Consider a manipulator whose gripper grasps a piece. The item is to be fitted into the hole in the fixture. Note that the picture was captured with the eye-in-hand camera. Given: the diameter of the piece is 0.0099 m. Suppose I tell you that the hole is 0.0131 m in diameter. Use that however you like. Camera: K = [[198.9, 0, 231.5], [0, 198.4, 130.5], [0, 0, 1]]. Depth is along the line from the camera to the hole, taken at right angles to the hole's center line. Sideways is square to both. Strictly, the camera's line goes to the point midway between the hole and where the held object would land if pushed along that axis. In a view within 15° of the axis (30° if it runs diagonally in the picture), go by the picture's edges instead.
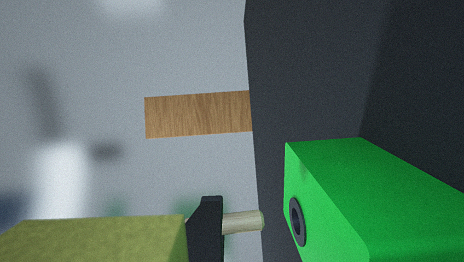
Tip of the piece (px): (262, 219)
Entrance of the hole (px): (295, 221)
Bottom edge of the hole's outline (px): (298, 235)
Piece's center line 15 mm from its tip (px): (233, 222)
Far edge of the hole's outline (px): (292, 221)
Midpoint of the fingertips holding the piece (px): (213, 216)
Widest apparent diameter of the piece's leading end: 15 px
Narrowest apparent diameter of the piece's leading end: 2 px
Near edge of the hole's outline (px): (299, 220)
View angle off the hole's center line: 75 degrees
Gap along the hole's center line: 16.7 mm
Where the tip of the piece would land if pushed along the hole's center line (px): (295, 216)
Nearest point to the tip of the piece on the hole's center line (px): (263, 223)

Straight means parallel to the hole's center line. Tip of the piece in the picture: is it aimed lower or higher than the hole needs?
higher

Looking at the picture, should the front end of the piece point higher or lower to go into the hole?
lower
